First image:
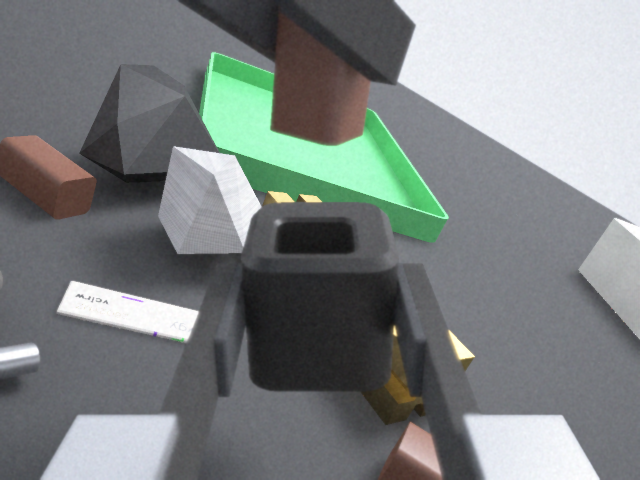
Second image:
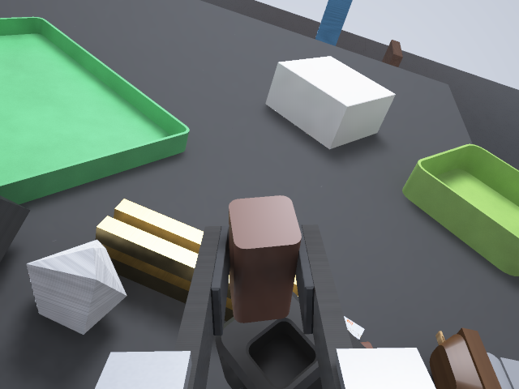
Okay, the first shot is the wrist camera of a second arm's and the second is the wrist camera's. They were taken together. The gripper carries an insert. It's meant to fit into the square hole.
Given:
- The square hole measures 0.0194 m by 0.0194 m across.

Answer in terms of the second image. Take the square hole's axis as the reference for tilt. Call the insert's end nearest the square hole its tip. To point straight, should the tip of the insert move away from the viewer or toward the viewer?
away
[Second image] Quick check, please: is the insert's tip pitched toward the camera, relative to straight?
Yes
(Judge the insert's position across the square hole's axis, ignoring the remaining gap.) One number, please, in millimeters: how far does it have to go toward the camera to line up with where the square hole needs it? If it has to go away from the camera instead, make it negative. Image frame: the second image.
+10.8 mm
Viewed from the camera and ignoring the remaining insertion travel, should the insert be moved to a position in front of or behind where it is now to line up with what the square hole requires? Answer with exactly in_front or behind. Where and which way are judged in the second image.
in_front
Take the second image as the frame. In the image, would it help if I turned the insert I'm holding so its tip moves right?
Yes
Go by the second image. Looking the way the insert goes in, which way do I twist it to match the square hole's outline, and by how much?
Counterclockwise, 30°
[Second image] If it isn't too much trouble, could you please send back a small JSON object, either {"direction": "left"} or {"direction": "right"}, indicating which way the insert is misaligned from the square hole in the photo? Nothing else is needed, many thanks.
{"direction": "left"}
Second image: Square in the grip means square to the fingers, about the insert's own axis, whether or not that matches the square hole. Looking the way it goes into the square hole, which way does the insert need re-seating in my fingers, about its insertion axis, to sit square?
Clockwise
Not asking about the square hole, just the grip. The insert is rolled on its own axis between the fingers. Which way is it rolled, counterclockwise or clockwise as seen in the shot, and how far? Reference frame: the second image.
Counterclockwise, 8°
